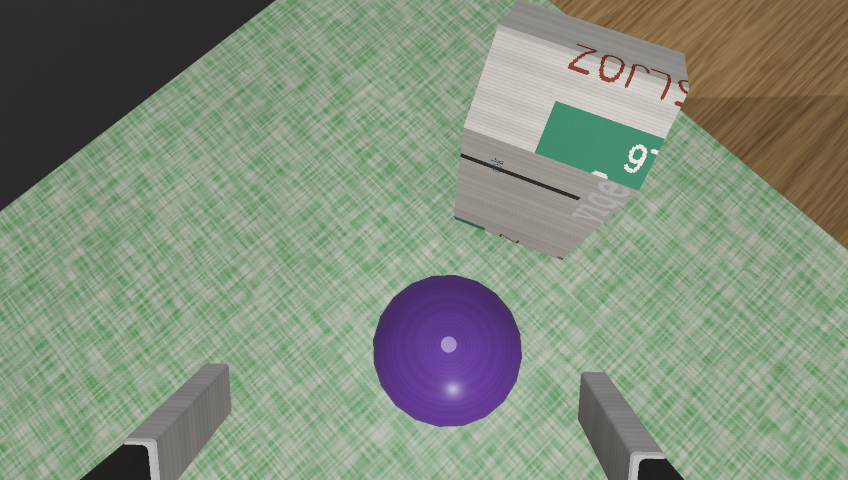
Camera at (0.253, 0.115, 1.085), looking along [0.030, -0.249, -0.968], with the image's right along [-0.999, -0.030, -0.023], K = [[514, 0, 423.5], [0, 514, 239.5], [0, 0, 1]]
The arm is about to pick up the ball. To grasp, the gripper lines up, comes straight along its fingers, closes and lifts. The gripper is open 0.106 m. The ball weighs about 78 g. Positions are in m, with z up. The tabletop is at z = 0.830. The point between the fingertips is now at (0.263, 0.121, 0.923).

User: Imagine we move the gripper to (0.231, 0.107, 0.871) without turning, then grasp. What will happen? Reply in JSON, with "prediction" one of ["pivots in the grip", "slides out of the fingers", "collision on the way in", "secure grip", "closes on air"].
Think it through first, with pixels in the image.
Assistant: Open fingertips: (360, 349) and (622, 355)
Their height above the table: 0.041 m
Way in: clear.
The fingers overlap it by 0.022 m from their tips.
Width at the pads: 0.058 m
Once gripped, the pads press on it about 20° from head-on.
Weight: about 78 g
Center of mass: (447, 348)
The pads can hold that.
Answer: {"prediction": "secure grip"}

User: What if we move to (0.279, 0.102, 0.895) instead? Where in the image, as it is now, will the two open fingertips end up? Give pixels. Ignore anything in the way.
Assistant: (225, 331) and (513, 337)

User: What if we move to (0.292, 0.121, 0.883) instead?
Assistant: (198, 382) and (474, 389)

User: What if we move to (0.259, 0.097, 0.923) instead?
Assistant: (253, 307) and (589, 314)

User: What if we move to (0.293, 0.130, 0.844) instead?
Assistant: (231, 399) and (465, 405)
